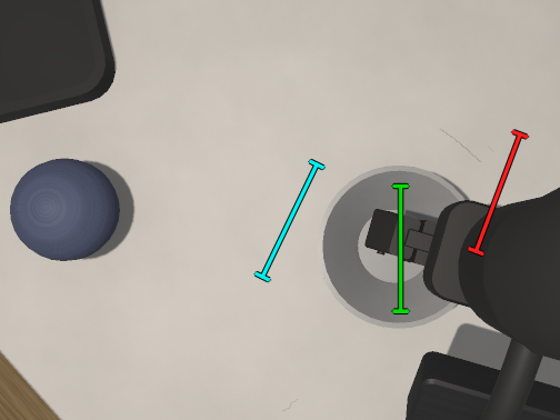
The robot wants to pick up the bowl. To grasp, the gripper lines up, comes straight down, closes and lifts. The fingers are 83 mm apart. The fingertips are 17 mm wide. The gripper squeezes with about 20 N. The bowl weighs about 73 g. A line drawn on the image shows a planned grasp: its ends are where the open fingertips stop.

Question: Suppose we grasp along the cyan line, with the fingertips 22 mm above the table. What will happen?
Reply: The fingers miss it, and close on air.
